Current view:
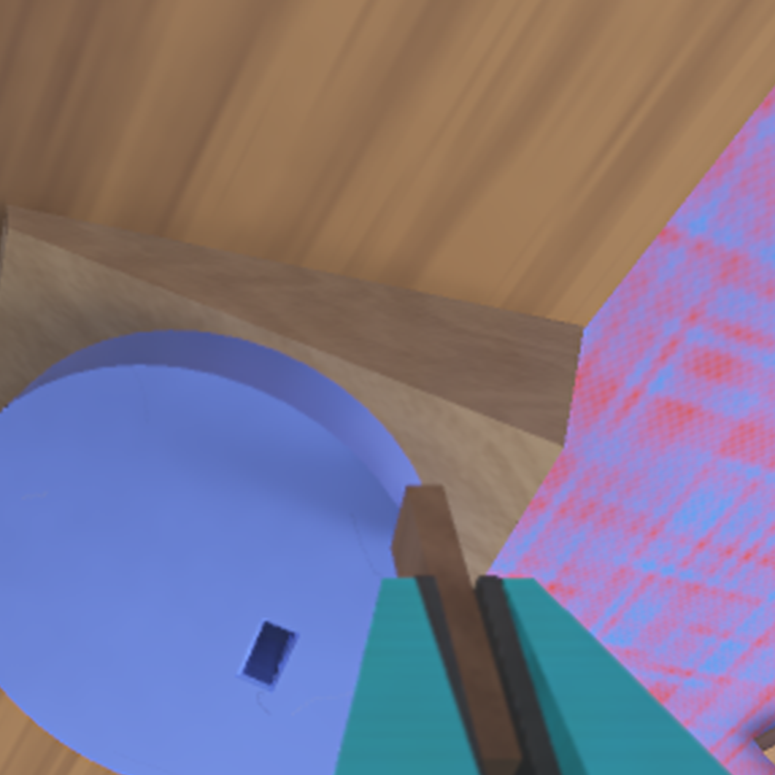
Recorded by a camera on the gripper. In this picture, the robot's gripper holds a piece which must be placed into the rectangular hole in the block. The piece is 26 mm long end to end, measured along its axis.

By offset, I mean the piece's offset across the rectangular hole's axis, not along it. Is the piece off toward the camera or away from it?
toward
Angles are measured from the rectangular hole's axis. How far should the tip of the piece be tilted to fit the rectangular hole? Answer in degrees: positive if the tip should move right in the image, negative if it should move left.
+19.3°
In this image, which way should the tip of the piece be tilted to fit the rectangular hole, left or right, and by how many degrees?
Right, 19.3 degrees
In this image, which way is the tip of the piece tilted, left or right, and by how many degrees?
Left, 19.3 degrees
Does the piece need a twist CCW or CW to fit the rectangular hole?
It needs a 13.3° twist CW.
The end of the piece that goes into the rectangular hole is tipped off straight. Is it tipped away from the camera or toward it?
toward
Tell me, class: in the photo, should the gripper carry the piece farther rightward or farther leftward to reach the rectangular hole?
It should carry it farther leftward.
